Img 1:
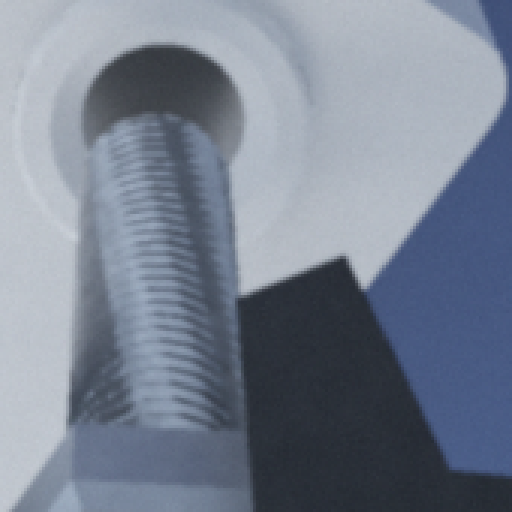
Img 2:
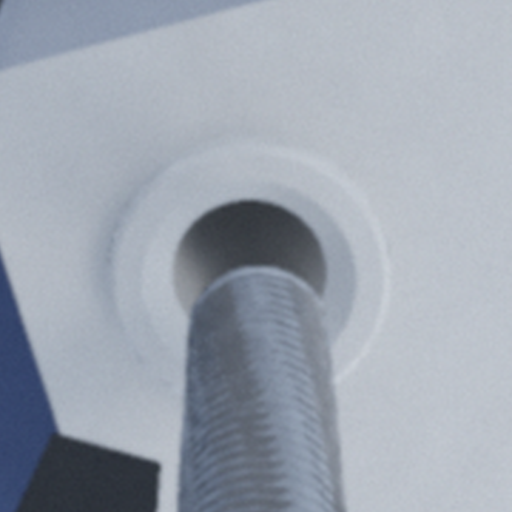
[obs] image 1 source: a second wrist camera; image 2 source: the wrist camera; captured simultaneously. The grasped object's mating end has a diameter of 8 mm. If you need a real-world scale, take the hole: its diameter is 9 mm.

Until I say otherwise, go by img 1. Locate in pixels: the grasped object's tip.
[155, 183]
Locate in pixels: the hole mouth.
[163, 131]
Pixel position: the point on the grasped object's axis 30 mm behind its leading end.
[159, 444]
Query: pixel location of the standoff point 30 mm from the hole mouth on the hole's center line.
[169, 366]
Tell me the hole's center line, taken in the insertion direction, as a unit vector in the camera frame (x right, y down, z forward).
[-0.01, -0.41, 0.91]
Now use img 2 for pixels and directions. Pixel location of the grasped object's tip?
[258, 331]
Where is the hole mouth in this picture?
[249, 283]
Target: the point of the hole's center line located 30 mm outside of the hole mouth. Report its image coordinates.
[250, 502]
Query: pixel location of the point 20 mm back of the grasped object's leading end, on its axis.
[260, 482]
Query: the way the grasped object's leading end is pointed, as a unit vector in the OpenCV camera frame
[-0.02, -0.41, 0.91]
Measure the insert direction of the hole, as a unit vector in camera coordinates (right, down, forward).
[-0.01, -0.41, 0.91]
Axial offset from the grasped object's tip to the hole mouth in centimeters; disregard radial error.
0.73 cm
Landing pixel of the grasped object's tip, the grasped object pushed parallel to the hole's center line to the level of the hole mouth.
[257, 286]
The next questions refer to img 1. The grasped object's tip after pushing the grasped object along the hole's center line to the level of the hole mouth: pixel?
[154, 134]
